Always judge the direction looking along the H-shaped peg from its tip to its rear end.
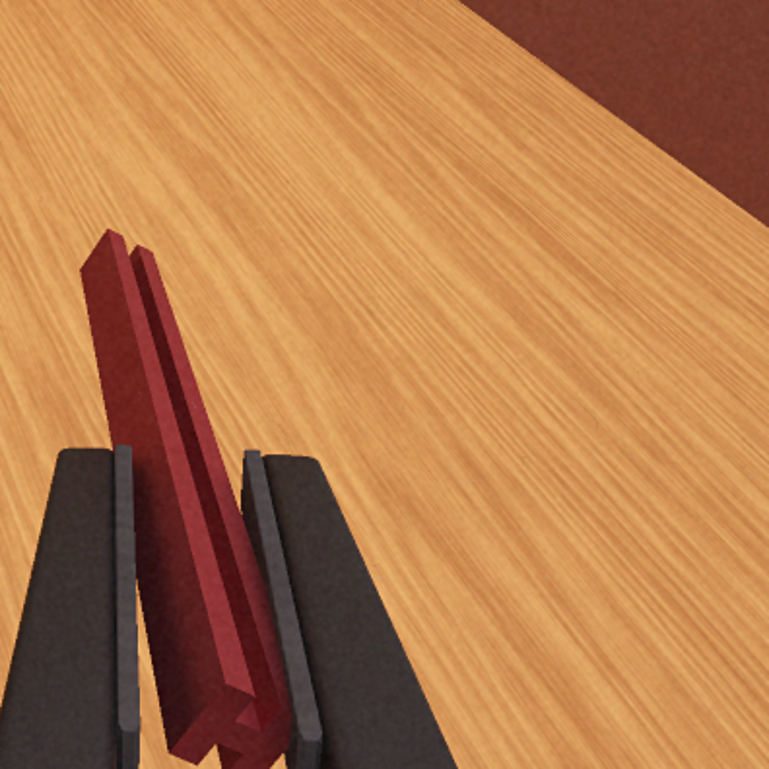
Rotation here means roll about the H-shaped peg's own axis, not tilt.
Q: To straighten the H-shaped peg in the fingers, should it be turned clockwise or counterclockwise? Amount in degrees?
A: 31° clockwise
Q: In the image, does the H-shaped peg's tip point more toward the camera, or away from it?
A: away
